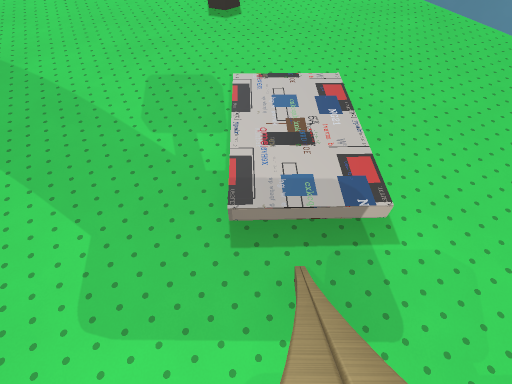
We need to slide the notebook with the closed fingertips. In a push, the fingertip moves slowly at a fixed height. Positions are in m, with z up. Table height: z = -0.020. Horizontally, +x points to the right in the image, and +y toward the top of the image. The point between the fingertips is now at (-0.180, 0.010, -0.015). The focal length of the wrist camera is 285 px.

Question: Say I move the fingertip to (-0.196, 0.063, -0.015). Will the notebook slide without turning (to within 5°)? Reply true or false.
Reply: false

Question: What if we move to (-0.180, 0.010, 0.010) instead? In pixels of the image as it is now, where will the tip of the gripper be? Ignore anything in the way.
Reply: (307, 245)

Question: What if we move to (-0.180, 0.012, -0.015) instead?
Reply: (298, 267)

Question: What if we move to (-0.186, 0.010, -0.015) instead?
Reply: (286, 272)
